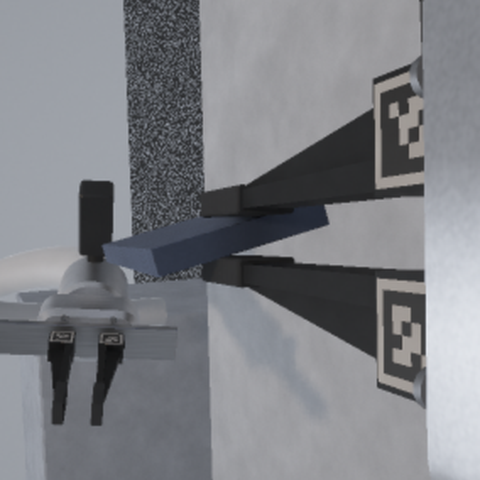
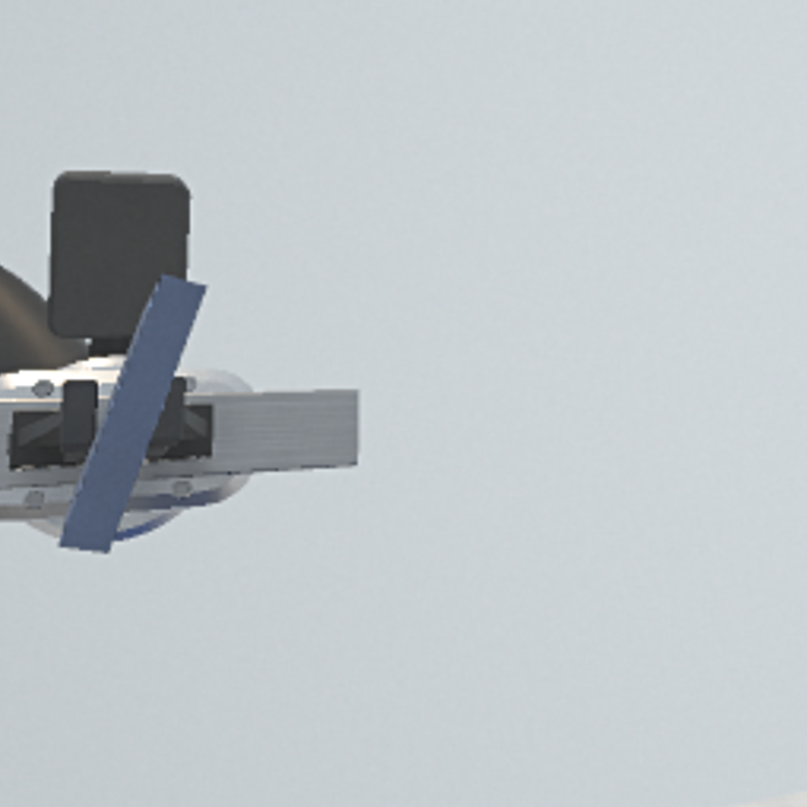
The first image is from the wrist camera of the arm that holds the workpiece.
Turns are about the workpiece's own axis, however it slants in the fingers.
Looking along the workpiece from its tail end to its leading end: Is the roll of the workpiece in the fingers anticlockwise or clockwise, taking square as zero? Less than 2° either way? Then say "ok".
anticlockwise

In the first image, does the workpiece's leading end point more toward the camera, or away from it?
away

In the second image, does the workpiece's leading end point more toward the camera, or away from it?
toward
